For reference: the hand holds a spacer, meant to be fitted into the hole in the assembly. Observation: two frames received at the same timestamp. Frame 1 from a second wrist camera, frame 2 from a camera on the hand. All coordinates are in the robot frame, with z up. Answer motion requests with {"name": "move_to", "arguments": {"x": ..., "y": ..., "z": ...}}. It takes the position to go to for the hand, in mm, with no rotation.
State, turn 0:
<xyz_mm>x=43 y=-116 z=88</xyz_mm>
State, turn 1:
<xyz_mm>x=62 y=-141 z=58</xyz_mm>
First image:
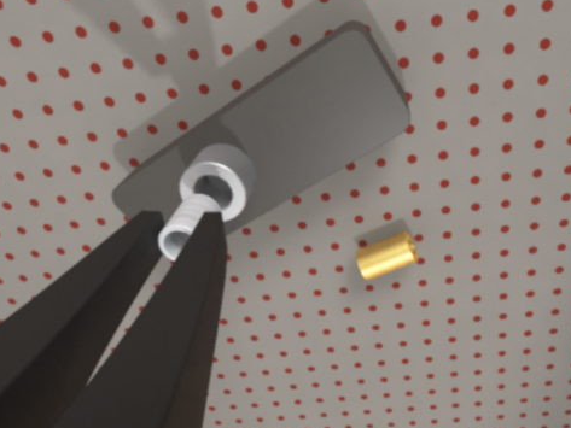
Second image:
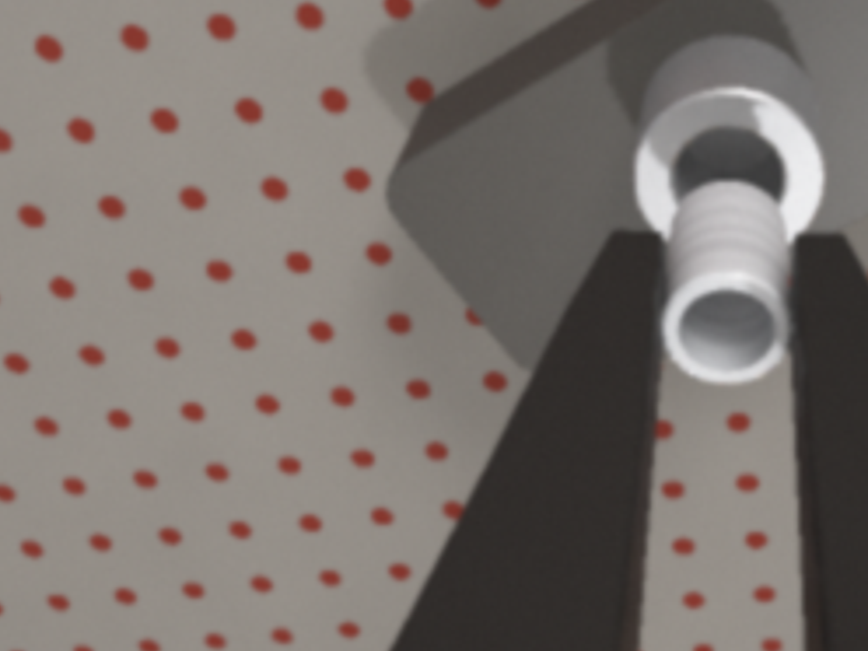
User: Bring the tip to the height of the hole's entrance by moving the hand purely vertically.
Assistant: {"name": "move_to", "arguments": {"x": 62, "y": -141, "z": 46}}
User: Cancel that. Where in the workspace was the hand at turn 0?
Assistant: x=43 y=-116 z=88
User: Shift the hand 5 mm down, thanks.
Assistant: {"name": "move_to", "arguments": {"x": 62, "y": -141, "z": 53}}
